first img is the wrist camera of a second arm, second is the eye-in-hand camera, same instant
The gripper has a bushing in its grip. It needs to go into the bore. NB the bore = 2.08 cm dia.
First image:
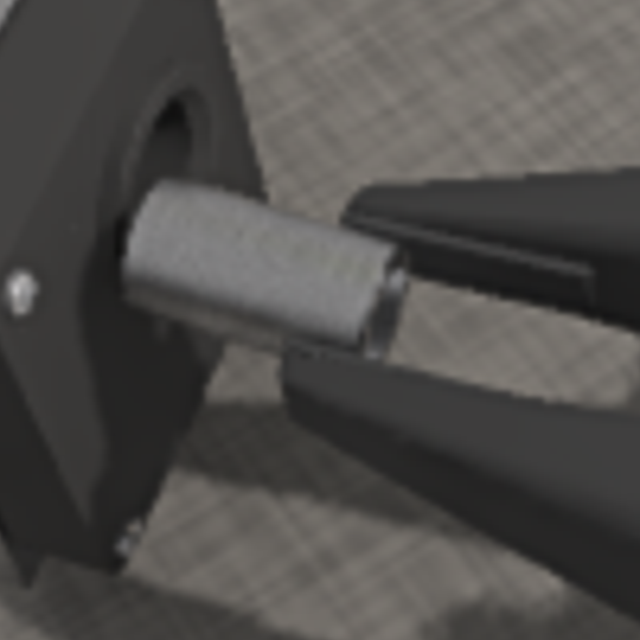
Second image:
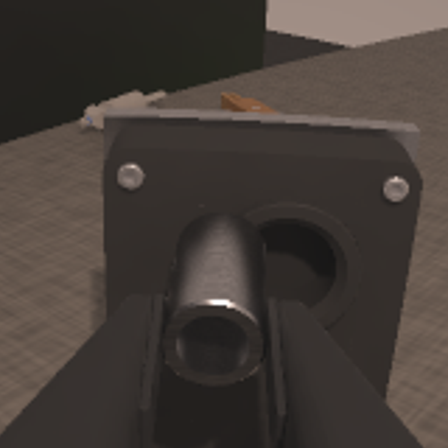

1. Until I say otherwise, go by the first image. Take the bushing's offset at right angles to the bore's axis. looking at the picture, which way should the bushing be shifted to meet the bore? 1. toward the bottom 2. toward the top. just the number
2
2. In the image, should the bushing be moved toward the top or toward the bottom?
Top
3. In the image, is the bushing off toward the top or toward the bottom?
Bottom
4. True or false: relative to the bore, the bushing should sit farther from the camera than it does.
True
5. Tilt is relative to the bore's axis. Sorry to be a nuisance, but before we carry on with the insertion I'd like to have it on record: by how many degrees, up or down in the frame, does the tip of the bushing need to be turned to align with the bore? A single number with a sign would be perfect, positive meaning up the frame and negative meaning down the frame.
-3°
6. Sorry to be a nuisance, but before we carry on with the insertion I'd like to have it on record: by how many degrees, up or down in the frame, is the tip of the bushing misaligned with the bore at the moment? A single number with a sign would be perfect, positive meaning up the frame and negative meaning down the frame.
+3°
